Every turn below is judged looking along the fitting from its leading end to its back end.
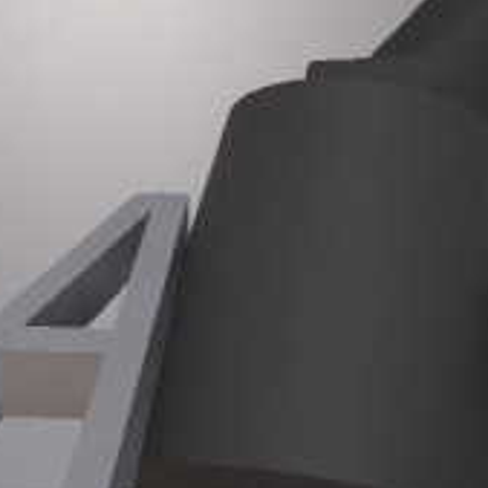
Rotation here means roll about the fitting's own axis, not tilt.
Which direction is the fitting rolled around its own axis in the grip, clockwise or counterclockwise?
clockwise
